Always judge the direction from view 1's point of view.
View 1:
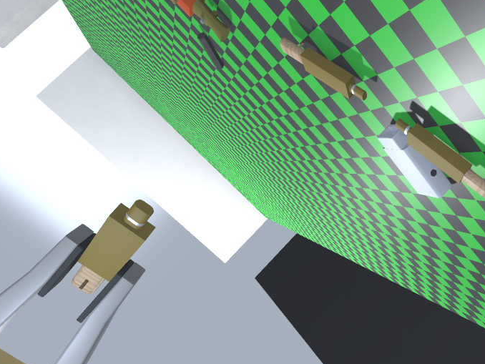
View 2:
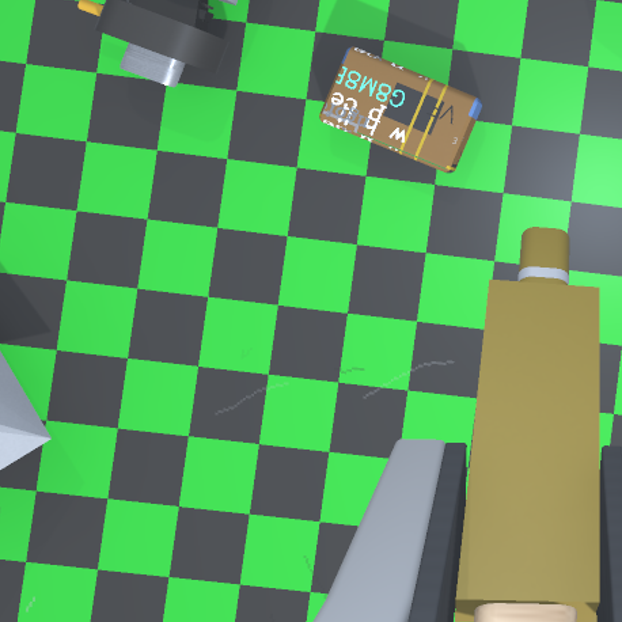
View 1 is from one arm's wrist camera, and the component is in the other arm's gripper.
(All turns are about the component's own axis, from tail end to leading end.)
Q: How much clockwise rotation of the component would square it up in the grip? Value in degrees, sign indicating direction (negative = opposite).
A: 3.1
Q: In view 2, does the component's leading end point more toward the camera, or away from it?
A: away
